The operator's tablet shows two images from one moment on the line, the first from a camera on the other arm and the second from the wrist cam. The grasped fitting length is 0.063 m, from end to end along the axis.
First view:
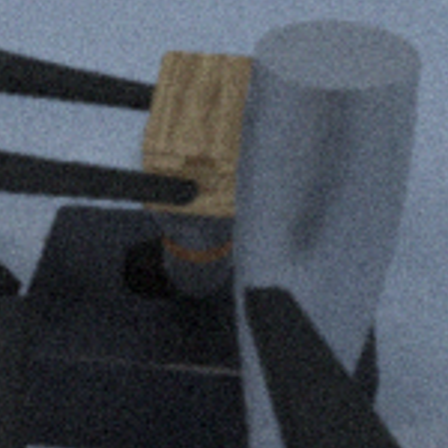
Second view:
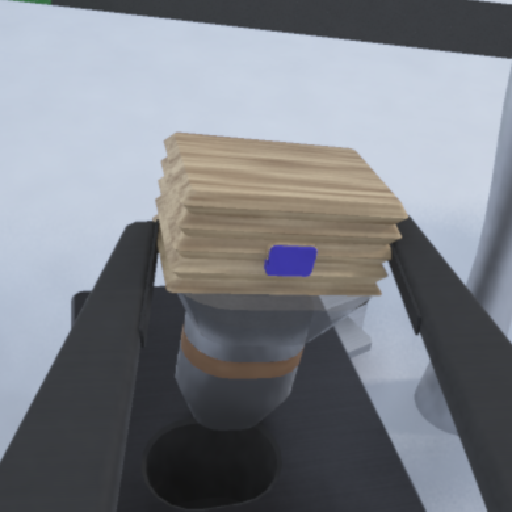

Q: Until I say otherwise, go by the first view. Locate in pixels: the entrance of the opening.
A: [159, 266]

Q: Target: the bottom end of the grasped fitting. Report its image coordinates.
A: [196, 276]

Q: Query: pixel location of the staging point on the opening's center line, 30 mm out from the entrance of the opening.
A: [159, 182]

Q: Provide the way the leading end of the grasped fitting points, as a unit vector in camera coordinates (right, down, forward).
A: [0.01, 0.71, 0.70]

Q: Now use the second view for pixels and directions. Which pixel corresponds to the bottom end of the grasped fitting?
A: [226, 409]

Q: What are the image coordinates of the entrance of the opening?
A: [212, 458]

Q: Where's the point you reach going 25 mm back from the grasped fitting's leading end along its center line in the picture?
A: [247, 323]

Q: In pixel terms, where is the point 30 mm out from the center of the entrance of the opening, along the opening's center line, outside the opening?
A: [222, 355]

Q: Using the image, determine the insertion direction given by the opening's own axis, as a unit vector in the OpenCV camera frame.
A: [-0.10, 0.87, 0.49]

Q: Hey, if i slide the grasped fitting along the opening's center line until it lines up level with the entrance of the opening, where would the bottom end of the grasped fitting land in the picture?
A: [226, 413]

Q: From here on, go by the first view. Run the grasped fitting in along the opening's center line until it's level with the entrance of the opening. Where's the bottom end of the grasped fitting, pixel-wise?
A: [196, 280]

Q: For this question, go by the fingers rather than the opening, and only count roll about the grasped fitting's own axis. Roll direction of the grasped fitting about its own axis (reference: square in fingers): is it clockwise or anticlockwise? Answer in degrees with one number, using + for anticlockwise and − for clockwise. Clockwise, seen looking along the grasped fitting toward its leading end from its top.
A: 11

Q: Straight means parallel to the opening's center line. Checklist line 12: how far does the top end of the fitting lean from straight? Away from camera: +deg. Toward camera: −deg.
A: -6°

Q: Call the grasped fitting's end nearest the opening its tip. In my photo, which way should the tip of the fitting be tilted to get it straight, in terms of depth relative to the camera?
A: Toward the camera

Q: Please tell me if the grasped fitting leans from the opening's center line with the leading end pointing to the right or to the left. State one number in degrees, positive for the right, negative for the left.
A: -1

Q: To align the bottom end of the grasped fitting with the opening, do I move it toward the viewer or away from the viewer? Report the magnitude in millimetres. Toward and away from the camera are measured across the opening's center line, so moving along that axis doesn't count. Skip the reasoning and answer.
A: 6.4 mm away

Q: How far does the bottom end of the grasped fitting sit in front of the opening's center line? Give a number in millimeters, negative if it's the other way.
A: 6.4

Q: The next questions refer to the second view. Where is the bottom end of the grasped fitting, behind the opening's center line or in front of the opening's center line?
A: behind

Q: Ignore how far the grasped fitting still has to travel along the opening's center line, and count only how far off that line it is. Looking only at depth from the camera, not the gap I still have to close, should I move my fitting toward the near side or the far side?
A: Toward the near side.
